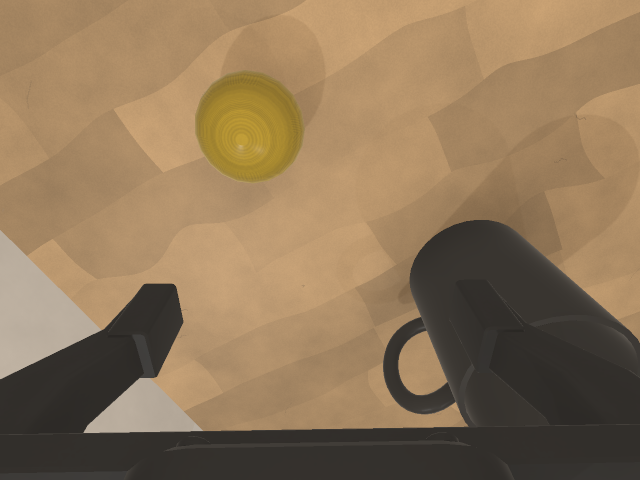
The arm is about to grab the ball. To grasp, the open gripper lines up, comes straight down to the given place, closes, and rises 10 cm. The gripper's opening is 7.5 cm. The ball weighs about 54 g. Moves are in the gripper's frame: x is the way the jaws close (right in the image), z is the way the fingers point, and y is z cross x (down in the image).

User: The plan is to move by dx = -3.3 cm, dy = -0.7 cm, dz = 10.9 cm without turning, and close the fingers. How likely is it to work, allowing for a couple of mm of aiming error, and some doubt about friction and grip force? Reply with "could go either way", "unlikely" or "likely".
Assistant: could go either way

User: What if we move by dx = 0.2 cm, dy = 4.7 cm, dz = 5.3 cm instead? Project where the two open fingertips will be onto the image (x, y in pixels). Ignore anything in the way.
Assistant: (238, 320) and (402, 318)

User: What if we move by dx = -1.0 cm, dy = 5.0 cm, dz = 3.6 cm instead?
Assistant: (203, 351) and (382, 348)

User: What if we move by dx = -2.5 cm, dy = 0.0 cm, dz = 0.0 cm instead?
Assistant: (89, 304) and (361, 301)

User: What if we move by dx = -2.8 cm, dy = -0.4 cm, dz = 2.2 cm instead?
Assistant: (110, 254) and (344, 251)

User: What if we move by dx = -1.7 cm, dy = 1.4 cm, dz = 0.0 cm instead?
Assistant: (128, 343) and (385, 339)

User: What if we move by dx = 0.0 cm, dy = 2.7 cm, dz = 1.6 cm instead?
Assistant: (208, 340) and (424, 337)

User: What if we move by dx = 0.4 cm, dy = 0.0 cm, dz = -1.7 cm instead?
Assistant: (176, 345) and (493, 341)
